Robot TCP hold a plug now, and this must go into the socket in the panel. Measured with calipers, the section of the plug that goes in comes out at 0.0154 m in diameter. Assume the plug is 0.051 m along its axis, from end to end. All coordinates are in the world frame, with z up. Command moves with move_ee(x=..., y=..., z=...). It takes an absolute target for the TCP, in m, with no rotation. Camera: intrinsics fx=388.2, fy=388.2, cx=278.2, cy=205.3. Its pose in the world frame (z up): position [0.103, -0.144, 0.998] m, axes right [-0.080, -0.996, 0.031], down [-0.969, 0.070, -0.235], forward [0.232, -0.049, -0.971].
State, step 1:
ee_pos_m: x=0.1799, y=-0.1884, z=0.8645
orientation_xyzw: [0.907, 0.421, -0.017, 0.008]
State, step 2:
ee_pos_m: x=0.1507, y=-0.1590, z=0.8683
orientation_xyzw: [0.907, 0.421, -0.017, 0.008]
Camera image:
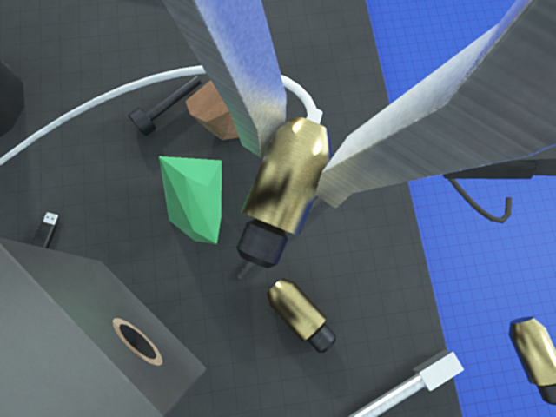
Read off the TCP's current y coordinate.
-0.1590
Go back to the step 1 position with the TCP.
move_ee(x=0.1799, y=-0.1884, z=0.8645)
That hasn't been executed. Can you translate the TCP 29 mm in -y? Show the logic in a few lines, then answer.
Now at x=0.1507, y=-0.1590, z=0.8683
Move by x=0.0000, y=-0.0290, z=0.0000
x: 0.1507 + 0.0000 = 0.1507
y: -0.1590 - 0.0290 = -0.1880
z: 0.8683 + 0.0000 = 0.8683
So: move_ee(x=0.1507, y=-0.1880, z=0.8683)
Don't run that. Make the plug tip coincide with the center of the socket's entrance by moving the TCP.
move_ee(x=0.1280, y=-0.1194, z=0.8670)
